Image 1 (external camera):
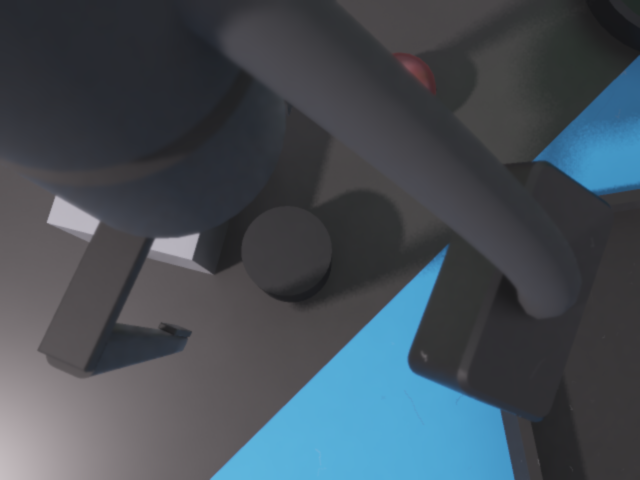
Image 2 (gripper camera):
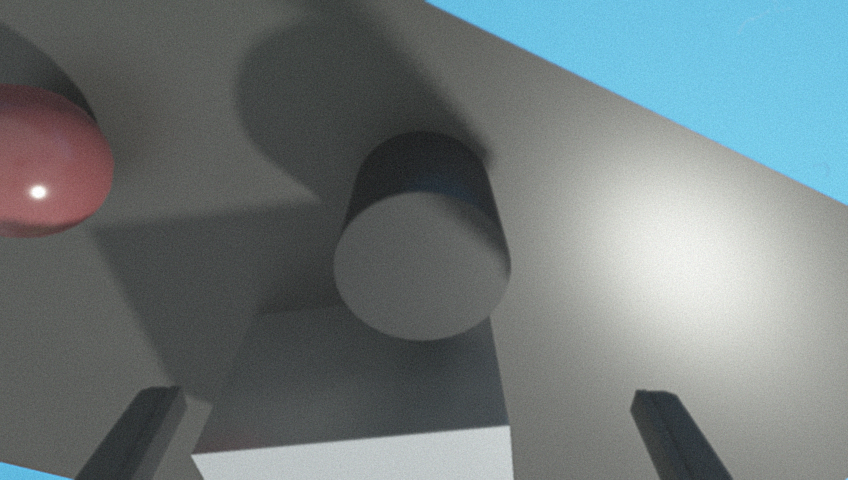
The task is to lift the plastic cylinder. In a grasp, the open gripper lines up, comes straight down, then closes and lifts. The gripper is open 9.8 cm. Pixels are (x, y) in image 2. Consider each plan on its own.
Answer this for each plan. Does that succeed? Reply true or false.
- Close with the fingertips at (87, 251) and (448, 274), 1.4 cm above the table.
false
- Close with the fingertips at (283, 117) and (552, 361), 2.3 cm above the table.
true
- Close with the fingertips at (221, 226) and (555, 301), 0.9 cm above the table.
false
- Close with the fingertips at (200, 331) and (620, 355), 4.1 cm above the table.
false
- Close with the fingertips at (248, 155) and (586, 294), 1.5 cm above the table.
true
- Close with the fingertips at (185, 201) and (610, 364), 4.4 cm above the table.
false
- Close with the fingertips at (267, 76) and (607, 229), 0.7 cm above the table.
false
